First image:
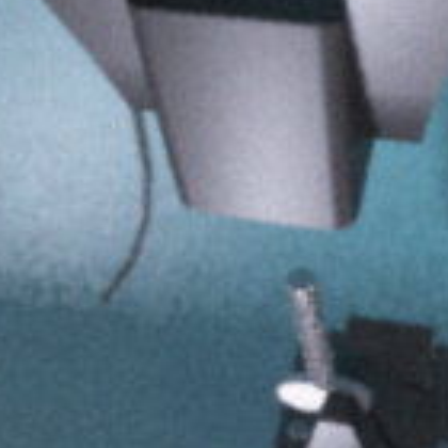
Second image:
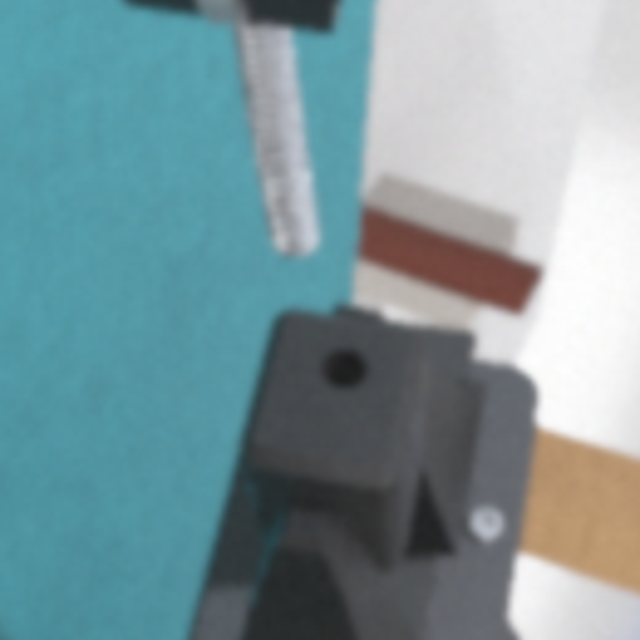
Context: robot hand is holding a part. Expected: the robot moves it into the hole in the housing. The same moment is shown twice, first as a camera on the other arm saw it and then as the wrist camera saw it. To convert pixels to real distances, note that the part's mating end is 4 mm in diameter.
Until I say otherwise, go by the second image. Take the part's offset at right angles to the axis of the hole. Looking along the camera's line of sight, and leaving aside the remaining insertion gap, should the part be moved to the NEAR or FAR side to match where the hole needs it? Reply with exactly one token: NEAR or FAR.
FAR
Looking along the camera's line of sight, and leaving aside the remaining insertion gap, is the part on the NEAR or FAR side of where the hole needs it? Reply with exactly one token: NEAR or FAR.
NEAR
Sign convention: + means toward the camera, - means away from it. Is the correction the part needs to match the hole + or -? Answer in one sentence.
The correction is -.
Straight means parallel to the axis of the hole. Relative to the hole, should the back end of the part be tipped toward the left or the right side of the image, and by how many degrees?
Toward the right side, 2 degrees
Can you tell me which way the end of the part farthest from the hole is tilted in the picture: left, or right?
Left
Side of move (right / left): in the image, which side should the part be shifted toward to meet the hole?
Right
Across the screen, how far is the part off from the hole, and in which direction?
3.3 mm to the left
